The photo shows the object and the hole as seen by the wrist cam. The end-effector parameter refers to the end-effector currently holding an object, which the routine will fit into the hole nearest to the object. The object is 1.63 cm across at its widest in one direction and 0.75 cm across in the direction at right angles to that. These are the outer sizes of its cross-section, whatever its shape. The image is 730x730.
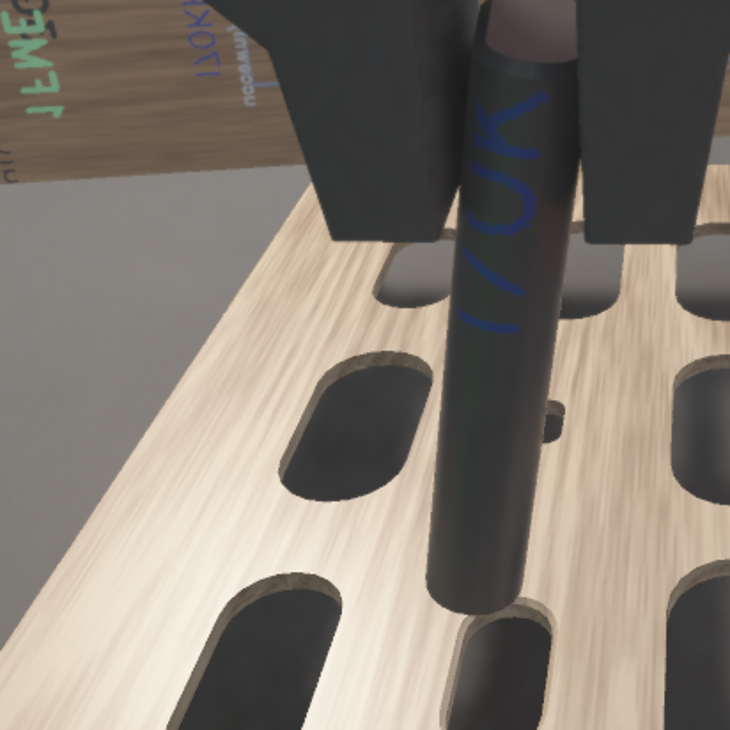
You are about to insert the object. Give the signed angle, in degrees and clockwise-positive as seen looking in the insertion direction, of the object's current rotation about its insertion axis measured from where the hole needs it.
-6°
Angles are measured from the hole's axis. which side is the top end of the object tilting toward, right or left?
right
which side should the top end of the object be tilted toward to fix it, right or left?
left
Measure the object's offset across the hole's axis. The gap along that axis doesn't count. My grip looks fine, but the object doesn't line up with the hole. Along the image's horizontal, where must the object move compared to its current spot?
To the right of it.
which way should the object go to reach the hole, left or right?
right
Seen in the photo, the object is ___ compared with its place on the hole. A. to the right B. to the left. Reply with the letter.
B
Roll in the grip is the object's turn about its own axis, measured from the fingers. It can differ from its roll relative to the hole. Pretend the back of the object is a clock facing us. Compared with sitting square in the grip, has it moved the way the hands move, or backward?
It has moved backward, 6°.
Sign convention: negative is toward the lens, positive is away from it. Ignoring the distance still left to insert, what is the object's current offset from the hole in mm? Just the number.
-4.6
